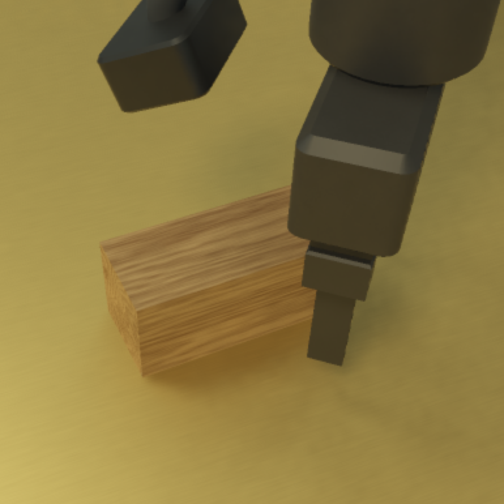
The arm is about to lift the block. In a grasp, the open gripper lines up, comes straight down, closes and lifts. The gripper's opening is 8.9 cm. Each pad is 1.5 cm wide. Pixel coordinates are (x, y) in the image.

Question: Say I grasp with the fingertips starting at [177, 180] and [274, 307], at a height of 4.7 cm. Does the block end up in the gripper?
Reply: No
